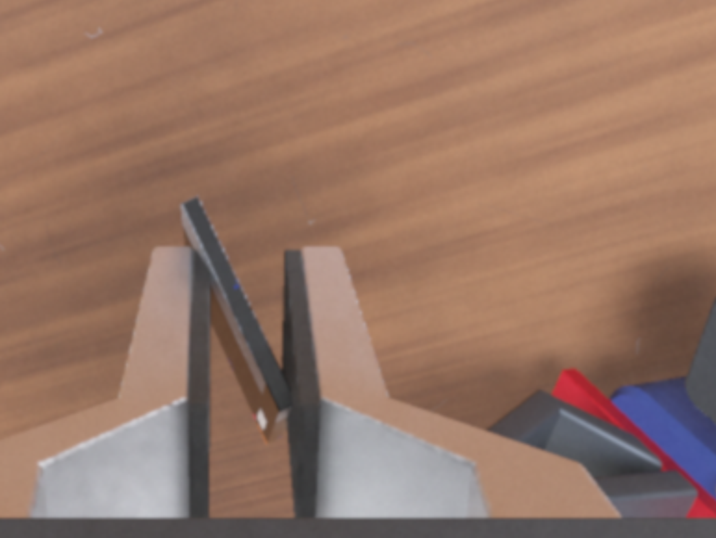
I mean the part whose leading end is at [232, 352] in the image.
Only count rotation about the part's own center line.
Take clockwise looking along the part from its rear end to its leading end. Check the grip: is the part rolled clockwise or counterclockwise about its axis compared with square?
Counterclockwise
